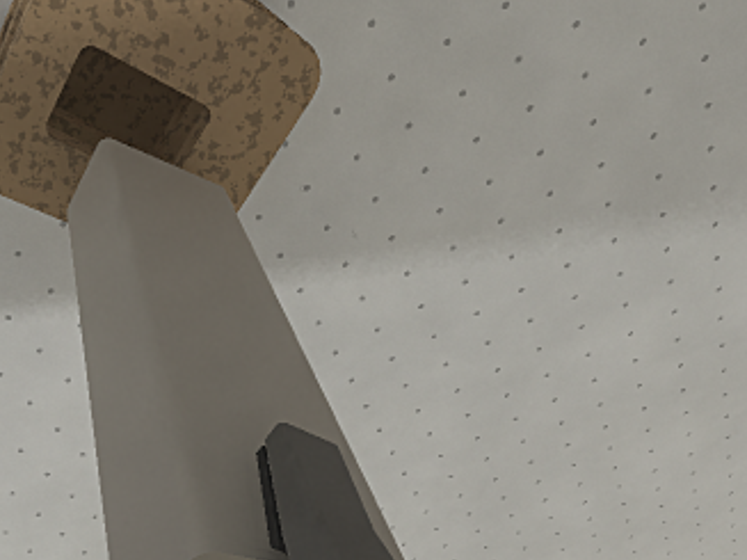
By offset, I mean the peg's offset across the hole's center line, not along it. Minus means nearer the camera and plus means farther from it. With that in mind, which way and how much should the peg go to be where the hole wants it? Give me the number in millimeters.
-18 mm
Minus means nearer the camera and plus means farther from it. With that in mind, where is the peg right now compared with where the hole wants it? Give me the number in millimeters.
+18 mm
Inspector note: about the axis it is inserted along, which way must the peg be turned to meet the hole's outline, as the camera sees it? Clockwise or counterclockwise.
clockwise
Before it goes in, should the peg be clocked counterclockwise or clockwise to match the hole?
clockwise
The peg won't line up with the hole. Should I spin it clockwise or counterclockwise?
Spin it 2° clockwise.
